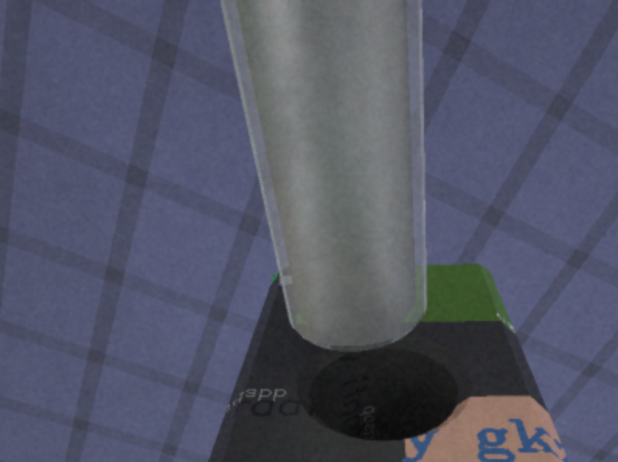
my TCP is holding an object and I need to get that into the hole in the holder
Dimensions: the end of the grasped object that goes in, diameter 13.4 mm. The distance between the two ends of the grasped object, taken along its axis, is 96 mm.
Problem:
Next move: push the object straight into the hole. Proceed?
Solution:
Not yet. Tilt the object's rear end 3 deg to the right and 2 deg further from the camera, pivoting on its tip. Shift the object 2.3 mm to the right and 5.2 mm nearer to the camera. Then slide it straight in.
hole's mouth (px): (383, 380)
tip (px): (358, 314)
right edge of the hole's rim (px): (458, 378)
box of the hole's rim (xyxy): [308, 339, 459, 431]
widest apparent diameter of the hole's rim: 151 px
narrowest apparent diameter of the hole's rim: 92 px
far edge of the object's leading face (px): (358, 284)
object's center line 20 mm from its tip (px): (332, 86)
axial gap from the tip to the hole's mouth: 4.2 mm
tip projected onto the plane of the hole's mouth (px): (359, 350)
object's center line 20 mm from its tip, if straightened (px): (348, 83)
